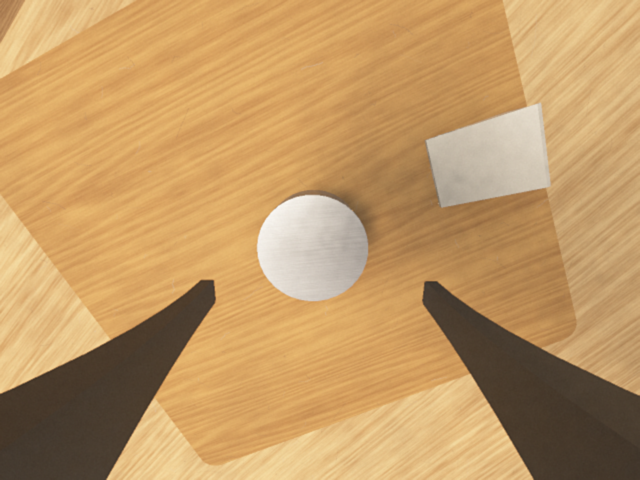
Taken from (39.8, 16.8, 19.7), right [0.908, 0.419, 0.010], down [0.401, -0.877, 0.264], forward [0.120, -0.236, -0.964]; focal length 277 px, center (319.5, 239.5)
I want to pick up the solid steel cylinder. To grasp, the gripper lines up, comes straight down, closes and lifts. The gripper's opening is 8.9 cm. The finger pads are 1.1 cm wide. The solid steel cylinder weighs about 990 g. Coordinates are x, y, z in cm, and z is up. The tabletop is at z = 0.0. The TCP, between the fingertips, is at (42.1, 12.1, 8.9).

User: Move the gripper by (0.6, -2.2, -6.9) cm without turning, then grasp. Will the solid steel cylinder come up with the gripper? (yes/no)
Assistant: no

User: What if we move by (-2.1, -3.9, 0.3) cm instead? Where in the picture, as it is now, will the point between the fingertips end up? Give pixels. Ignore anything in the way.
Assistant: (240, 348)

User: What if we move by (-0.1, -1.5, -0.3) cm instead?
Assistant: (304, 314)

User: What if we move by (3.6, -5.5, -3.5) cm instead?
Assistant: (334, 362)

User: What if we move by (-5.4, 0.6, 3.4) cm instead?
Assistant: (156, 251)
